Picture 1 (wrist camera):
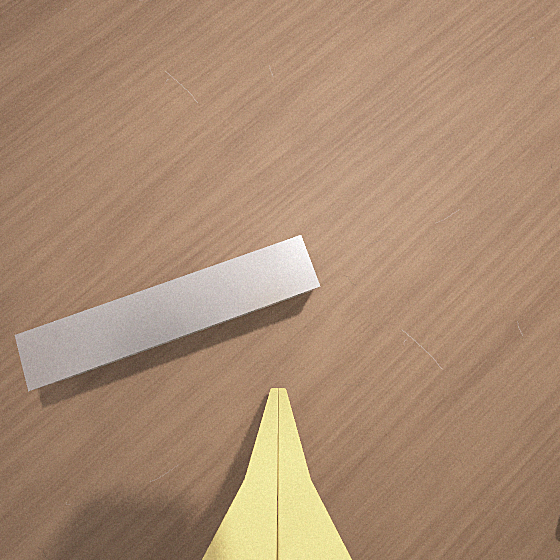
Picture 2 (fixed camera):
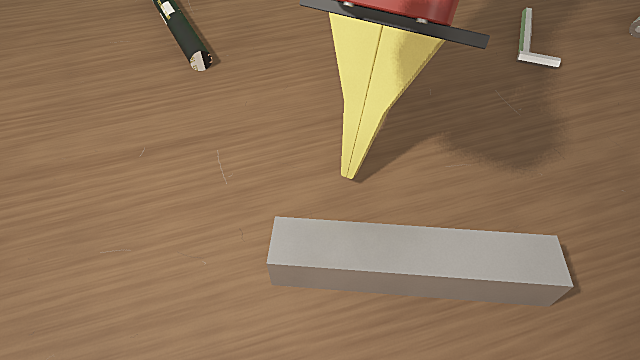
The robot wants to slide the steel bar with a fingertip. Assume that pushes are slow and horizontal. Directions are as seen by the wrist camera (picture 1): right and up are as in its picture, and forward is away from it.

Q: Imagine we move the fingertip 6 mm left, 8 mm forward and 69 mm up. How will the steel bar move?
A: It slides, and turns counterclockwise by about 25° (seen from above).

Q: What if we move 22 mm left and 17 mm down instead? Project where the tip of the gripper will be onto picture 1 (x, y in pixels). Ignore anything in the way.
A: (230, 429)
